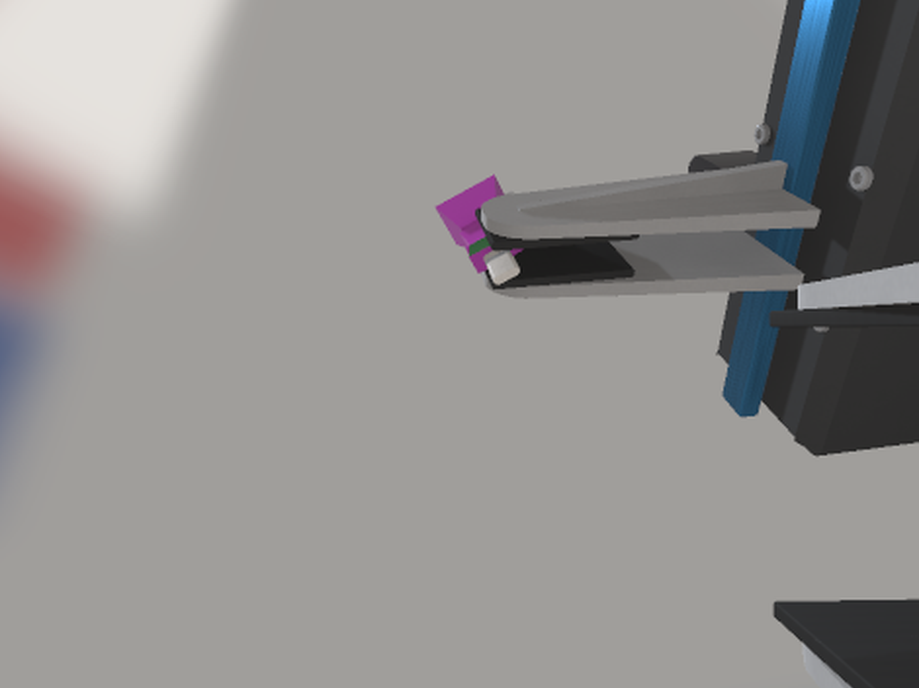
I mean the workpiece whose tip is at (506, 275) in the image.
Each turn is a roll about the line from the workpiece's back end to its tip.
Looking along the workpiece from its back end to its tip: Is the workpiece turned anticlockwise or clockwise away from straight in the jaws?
clockwise

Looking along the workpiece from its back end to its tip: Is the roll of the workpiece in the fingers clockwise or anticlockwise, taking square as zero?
clockwise

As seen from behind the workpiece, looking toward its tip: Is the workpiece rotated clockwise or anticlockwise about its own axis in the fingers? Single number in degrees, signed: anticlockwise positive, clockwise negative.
-26

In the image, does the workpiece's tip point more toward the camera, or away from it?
toward

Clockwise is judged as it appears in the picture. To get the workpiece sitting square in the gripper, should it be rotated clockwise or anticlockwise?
clockwise
